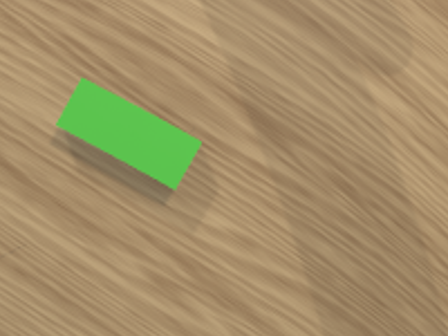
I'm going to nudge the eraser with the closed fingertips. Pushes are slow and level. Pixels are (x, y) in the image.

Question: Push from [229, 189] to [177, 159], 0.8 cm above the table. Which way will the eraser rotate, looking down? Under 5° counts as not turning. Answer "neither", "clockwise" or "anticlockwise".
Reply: neither

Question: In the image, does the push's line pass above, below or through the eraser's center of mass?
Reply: Through it

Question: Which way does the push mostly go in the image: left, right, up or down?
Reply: left
